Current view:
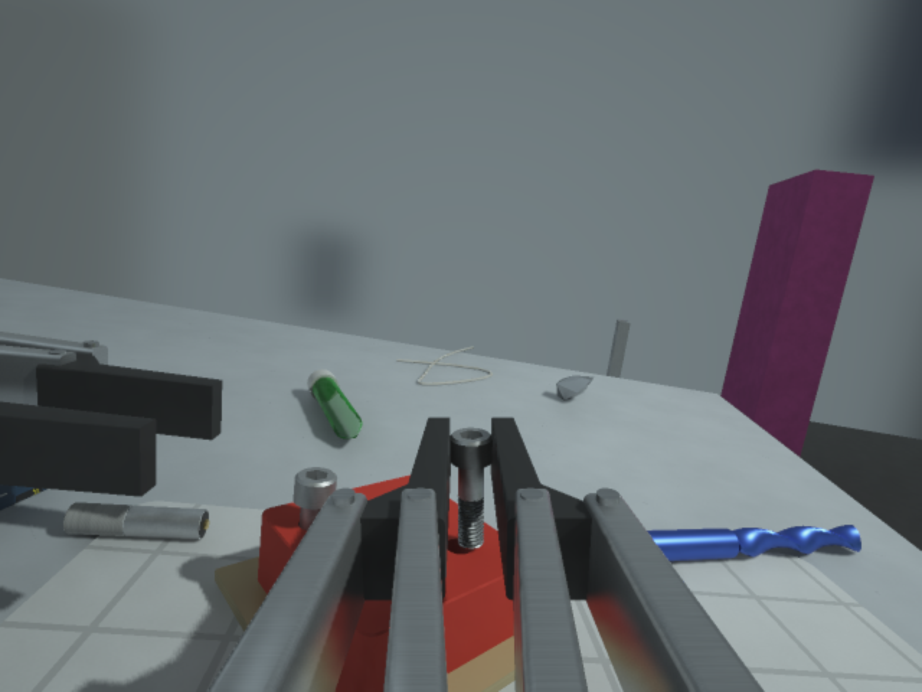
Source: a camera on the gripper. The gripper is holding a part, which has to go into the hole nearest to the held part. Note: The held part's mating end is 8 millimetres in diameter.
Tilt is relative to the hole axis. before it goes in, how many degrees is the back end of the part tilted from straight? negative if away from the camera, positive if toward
+3°
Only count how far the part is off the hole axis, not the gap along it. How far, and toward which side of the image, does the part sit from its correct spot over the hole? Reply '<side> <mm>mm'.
right 3mm
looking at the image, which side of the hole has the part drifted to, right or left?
right
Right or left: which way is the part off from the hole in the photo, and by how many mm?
Right, 3 mm
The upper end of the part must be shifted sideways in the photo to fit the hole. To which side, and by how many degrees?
Right, 7°
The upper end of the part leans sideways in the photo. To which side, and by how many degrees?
Left, 7°
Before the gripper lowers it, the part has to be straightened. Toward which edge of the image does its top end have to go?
Right
